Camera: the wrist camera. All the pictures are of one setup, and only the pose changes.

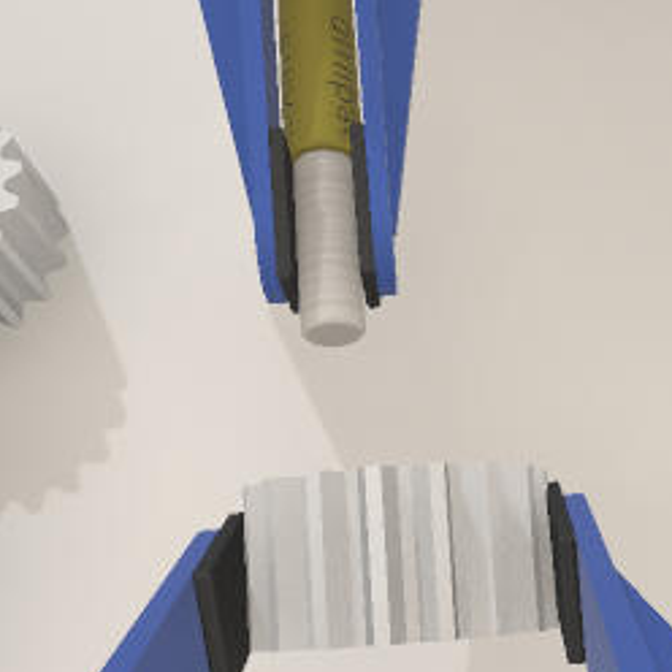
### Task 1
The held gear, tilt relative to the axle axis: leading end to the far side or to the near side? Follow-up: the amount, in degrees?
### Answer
11.1° to the near side
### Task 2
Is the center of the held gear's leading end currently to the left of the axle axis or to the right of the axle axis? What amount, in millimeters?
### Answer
6.6 mm right
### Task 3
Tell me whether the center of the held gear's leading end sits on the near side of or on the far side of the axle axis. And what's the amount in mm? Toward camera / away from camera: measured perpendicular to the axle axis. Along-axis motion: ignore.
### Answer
2.2 mm to the near side
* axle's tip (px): (333, 335)

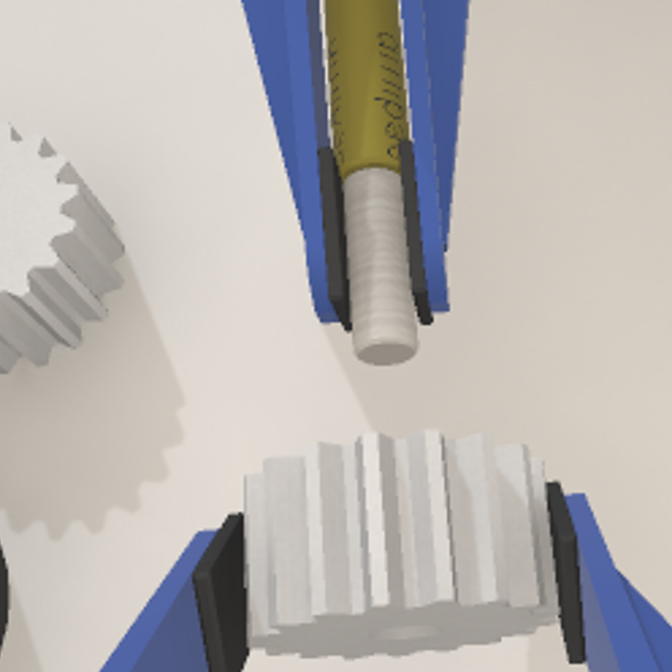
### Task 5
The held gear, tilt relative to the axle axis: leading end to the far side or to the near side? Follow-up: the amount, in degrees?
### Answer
0.0°
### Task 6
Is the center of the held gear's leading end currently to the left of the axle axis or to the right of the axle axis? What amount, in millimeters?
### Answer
0.0 mm
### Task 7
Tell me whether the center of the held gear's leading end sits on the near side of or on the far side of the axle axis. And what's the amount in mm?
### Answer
0.0 mm
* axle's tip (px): (386, 354)

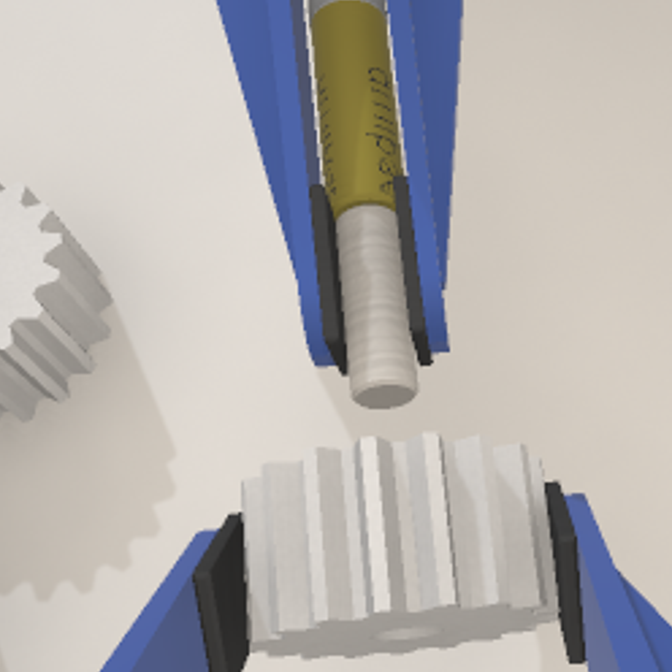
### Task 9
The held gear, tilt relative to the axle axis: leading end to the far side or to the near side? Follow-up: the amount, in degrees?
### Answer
3.9° to the near side
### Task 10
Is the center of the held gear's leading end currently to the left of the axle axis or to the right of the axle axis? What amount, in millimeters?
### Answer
0.0 mm
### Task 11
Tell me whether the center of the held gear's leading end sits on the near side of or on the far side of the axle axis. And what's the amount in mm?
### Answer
4.2 mm to the far side
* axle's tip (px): (385, 397)

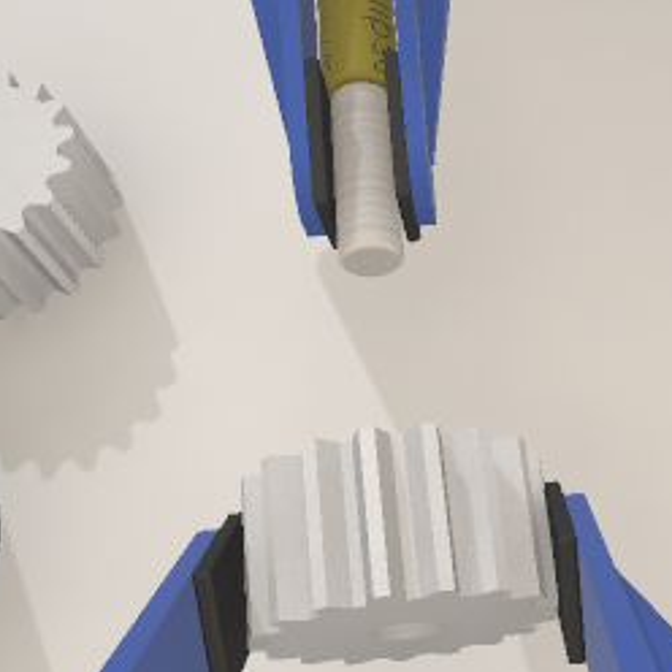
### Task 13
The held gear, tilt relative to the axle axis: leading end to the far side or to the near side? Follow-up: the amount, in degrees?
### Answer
0.3° to the near side
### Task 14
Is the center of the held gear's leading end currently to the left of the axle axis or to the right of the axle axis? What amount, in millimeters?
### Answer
0.9 mm right
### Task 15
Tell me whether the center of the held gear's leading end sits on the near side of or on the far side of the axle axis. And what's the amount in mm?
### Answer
5.8 mm to the far side
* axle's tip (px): (371, 262)

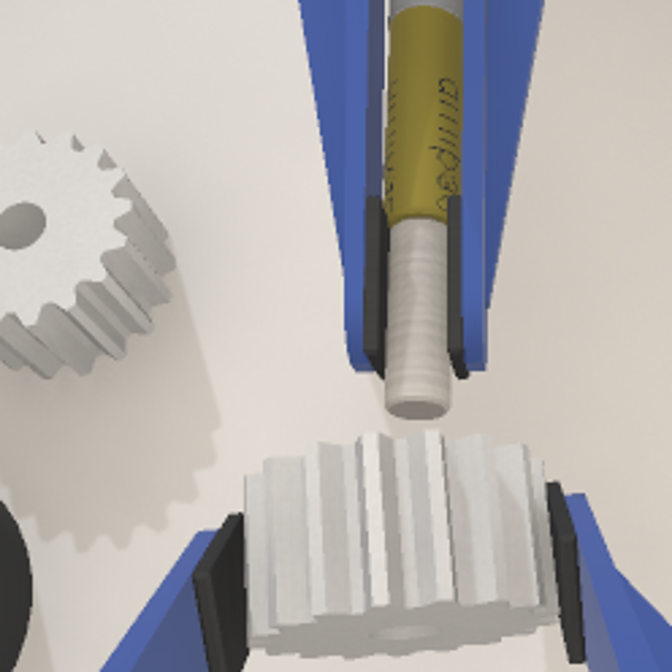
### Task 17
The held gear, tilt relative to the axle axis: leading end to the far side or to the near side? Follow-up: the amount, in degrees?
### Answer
1.0° to the far side
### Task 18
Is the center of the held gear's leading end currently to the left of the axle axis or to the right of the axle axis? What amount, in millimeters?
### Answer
2.5 mm left
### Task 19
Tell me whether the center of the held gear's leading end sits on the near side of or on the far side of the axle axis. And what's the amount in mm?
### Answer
0.3 mm to the far side
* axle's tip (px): (417, 410)

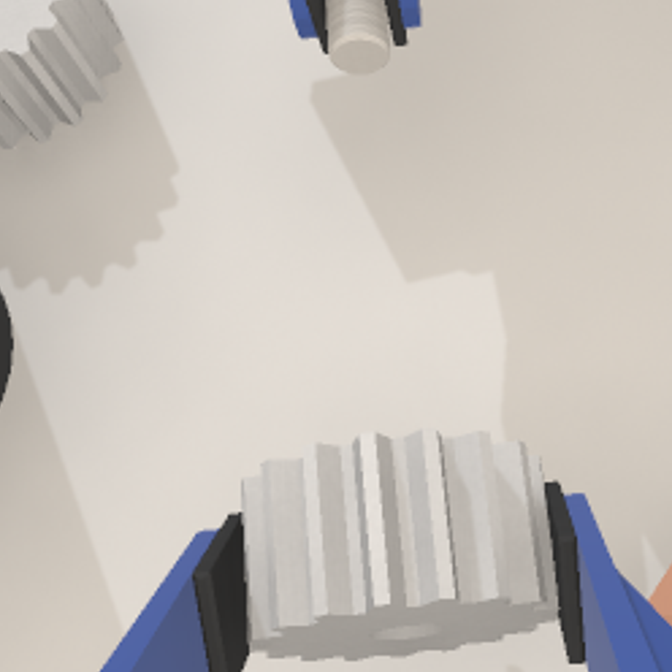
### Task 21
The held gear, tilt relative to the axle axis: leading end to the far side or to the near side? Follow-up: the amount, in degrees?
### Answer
0.2° to the far side
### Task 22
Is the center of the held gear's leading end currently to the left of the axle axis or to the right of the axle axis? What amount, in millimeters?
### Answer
0.4 mm right
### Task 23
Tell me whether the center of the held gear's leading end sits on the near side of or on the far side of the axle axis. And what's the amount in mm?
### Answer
5.4 mm to the far side
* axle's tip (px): (360, 57)

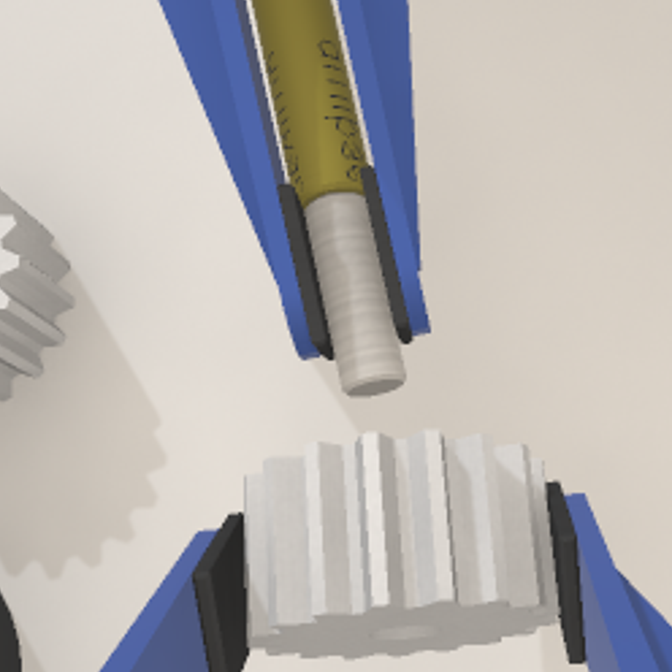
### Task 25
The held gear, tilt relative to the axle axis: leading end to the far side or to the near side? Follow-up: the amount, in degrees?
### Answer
7.6° to the far side
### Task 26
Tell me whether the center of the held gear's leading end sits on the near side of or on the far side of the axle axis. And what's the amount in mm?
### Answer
1.8 mm to the near side
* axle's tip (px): (375, 388)

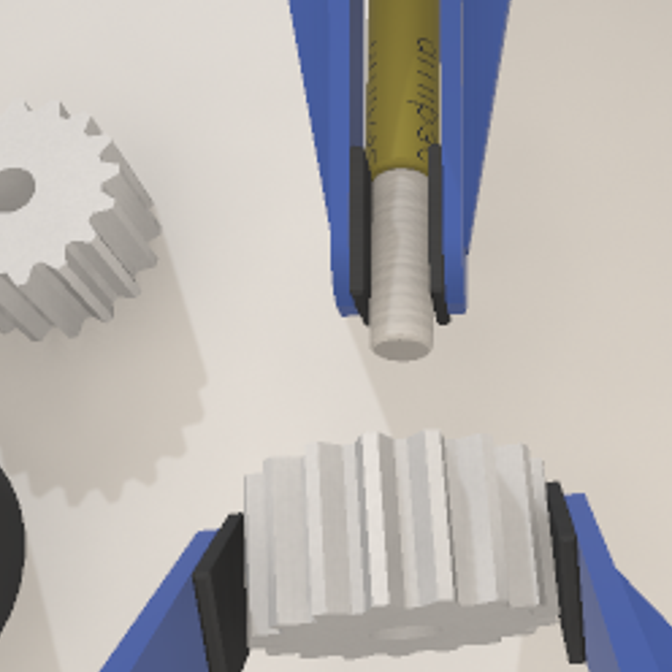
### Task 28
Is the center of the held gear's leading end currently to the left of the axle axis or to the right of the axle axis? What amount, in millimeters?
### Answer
0.6 mm left
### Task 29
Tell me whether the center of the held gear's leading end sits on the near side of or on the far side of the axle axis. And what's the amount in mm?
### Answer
3.8 mm to the near side
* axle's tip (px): (401, 350)
